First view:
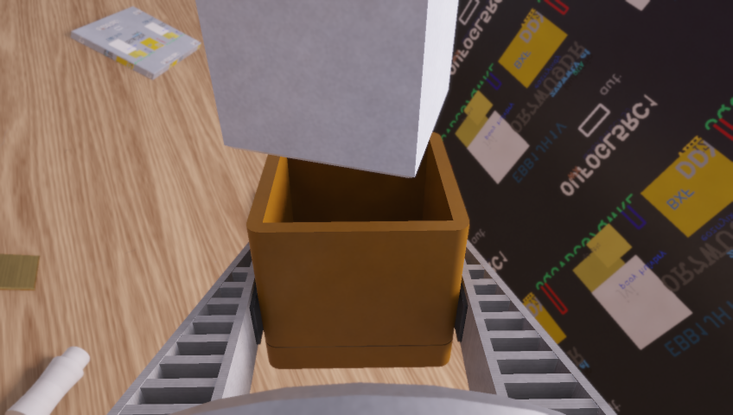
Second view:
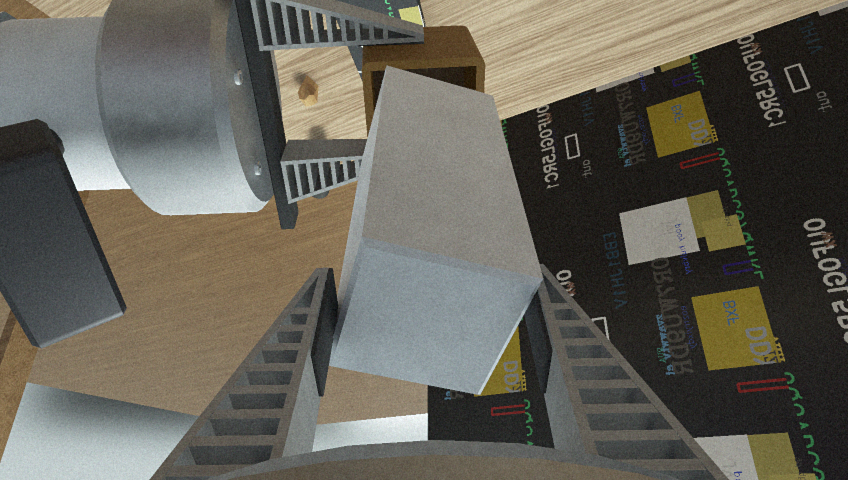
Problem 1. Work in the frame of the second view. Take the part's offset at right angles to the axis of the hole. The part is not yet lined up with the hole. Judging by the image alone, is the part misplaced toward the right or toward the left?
Toward the left
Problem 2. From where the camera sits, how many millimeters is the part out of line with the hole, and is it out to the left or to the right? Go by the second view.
1 mm, to the left
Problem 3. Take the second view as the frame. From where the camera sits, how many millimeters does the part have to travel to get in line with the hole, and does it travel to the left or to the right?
1 mm, to the right
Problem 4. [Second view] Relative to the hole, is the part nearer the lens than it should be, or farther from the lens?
Nearer
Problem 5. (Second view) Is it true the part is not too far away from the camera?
Yes
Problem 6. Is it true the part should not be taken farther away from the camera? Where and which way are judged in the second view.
No
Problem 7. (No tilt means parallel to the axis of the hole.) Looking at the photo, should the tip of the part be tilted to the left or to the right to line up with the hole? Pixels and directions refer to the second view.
To the left.
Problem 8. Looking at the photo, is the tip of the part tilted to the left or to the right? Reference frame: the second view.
To the right.
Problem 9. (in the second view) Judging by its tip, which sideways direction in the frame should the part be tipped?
Left
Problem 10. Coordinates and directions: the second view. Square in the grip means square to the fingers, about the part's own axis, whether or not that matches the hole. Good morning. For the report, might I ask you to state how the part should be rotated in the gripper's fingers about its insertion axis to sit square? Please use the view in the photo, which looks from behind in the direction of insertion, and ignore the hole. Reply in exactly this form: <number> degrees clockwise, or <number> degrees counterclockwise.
17.7 degrees counterclockwise
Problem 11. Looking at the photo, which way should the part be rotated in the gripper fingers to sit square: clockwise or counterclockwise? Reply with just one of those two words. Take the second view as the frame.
counterclockwise
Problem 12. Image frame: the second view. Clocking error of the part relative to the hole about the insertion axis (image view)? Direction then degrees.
CW 17.7 deg
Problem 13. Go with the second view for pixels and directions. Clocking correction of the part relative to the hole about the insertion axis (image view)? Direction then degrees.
CCW 17.7 deg
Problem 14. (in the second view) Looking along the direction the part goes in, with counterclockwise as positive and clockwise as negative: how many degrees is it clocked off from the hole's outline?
-17.7°
